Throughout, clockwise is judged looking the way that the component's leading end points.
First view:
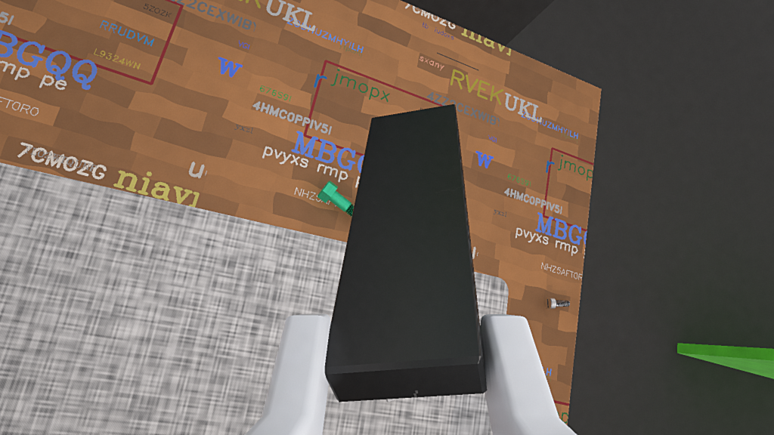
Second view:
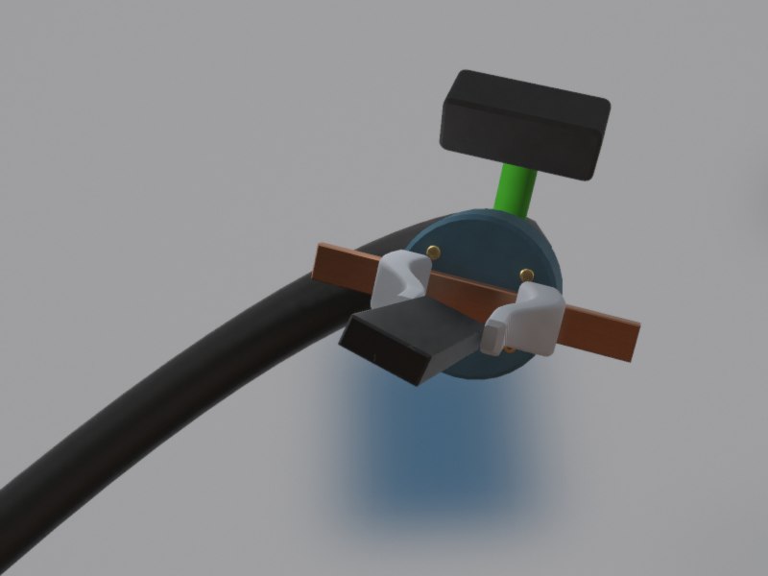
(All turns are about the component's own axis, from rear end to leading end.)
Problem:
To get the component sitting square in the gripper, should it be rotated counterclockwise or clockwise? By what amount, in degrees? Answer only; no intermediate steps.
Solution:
12° clockwise
